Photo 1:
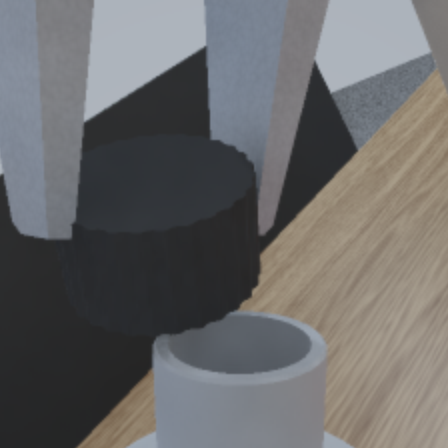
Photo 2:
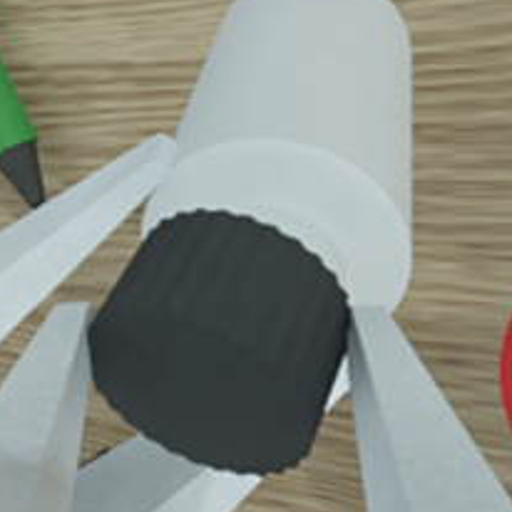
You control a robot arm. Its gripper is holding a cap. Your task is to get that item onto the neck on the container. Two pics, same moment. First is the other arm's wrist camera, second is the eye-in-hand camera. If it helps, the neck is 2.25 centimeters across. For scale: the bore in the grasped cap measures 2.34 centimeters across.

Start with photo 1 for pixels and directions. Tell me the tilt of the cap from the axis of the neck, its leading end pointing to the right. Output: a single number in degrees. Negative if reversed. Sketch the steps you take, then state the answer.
Leading end at (164, 275)
10 mm back along its center line: (155, 214)
If it were straight, that would be at (161, 206)
The difference has a component of 5.6 px to the left
At about 7.44 px/mm, that's 5.6 / 7.44 = 0.8 mm
Its tail end leans asin(0.8 / 10) = 5° that way, so its leading end points to the right
Answer: 5

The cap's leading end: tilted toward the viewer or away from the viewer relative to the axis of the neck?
away

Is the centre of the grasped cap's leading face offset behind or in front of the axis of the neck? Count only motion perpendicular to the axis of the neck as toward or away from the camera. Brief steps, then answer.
Photo 1: leading end at (164, 275), neck at (239, 342)
Photo 2: leading end at (244, 293), neck at (251, 360)
Let g be the gap along the axis, d the offset away from photo 1's camera, and s the offset to the right in photo 1
s ≈ -10.0 mm
In photo 1 it looks 9.3 mm out along the axis: 0.91 g + 0.41 d + 0.02 s = 9.3
In photo 2 it looks -7.5 mm out along the axis: 0.71 g - 0.61 d + 0.36 s = -7.5
Solving: g = 5.0 mm, d = 12.2 mm
Answer: behind
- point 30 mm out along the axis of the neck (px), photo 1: (239, 104)
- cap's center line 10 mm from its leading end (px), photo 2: (212, 358)
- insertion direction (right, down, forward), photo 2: [0.18, -0.47, 0.86]
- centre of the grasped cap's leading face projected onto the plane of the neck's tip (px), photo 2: (250, 266)
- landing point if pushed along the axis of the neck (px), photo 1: (165, 308)

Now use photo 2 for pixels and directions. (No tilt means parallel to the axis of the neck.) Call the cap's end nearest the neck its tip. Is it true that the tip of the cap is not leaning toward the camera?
No

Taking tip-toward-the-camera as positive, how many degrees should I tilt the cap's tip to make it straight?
-11 degrees
